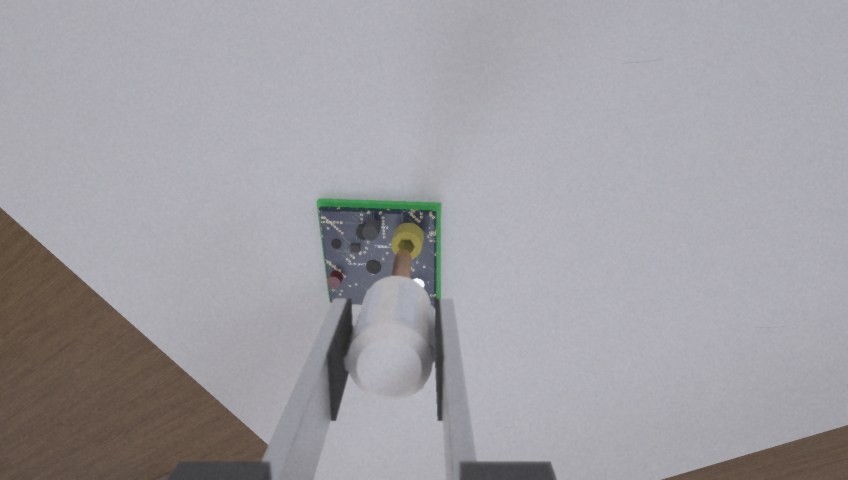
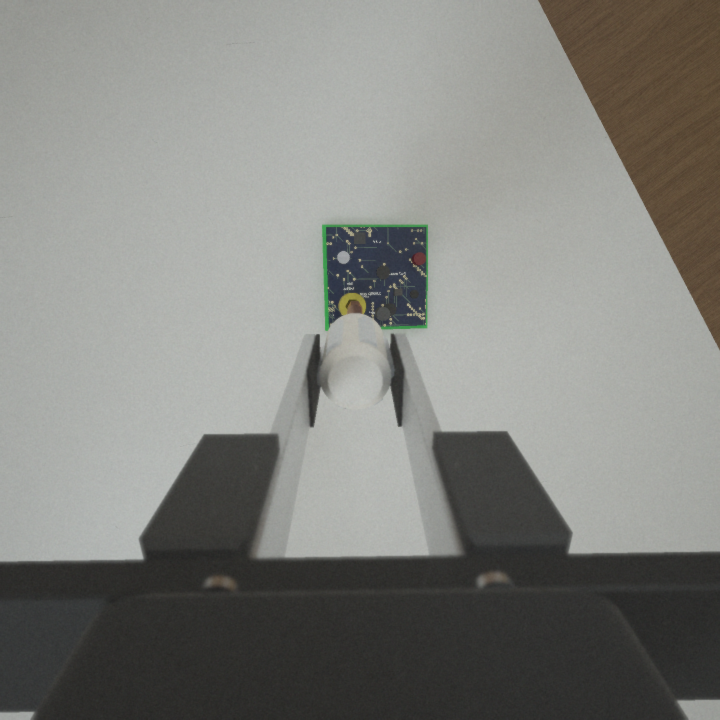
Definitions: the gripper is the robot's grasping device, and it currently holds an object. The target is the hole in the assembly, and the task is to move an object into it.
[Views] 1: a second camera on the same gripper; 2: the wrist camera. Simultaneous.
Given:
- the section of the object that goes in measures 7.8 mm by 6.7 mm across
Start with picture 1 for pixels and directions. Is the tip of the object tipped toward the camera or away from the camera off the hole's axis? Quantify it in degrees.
away, 14 deg

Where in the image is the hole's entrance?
(406, 246)

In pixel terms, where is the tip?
(403, 256)

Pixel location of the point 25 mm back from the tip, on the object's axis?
(400, 276)

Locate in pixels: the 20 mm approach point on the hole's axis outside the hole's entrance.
(399, 269)

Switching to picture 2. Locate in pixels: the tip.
(354, 307)

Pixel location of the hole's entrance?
(353, 306)

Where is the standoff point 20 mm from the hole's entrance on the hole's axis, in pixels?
(357, 307)

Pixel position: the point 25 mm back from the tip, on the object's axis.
(354, 320)

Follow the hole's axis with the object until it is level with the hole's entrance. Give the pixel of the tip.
(352, 306)

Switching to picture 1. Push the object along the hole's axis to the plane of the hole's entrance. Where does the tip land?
(406, 246)

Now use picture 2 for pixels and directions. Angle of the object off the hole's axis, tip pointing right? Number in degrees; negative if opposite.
6

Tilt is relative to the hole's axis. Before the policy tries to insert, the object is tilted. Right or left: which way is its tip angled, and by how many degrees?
Right, 6 degrees
